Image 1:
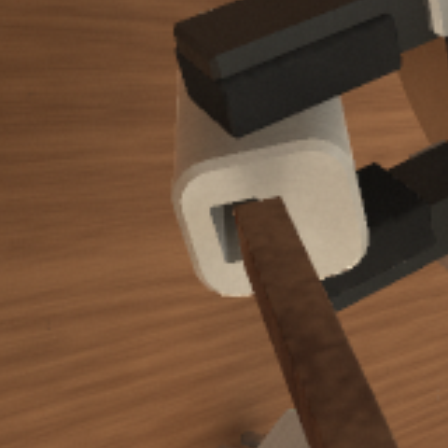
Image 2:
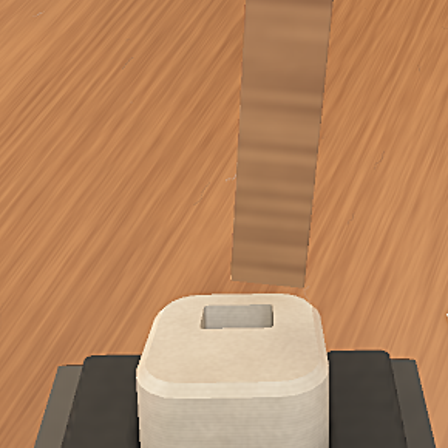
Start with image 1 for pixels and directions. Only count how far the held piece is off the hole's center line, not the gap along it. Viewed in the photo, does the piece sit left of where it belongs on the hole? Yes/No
No

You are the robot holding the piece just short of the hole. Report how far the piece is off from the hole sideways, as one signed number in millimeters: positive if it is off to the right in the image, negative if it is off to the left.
+2.7 mm

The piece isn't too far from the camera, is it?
No, it isn't.

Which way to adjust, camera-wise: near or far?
Far.

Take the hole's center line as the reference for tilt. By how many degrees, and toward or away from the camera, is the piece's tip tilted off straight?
6.6 degrees, away from the camera.

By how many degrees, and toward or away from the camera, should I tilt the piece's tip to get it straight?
6.6 degrees, toward the camera.

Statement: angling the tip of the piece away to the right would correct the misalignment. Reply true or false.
true

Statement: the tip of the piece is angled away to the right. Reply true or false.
false

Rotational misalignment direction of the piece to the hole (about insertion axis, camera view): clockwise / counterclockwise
clockwise
